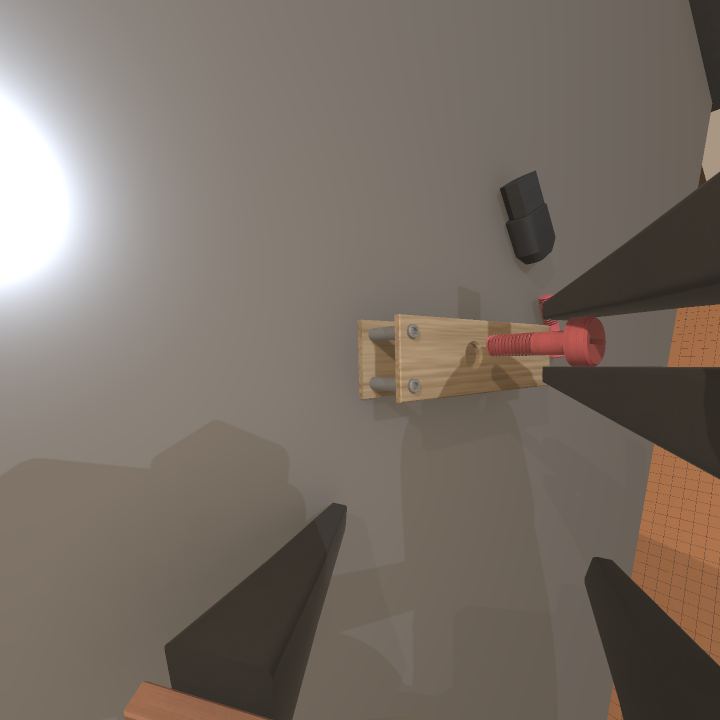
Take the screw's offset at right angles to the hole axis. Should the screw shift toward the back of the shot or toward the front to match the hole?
Toward the back
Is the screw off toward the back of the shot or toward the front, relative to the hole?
Toward the front
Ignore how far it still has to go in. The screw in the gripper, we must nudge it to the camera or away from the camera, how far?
Away from the camera, 2.4 mm.
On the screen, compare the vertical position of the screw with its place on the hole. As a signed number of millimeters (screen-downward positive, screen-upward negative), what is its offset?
-3.3 mm
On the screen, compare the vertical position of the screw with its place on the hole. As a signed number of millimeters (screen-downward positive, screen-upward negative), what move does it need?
+3.3 mm
